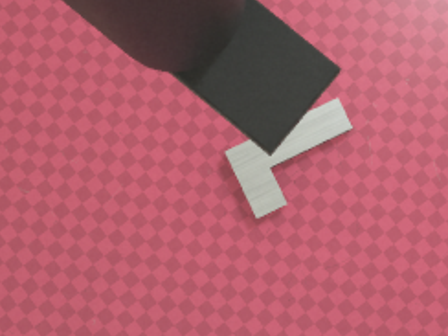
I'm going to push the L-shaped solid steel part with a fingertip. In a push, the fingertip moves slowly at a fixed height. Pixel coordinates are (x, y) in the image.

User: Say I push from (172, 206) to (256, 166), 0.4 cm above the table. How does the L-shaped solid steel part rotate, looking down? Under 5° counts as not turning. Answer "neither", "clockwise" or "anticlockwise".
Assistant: neither
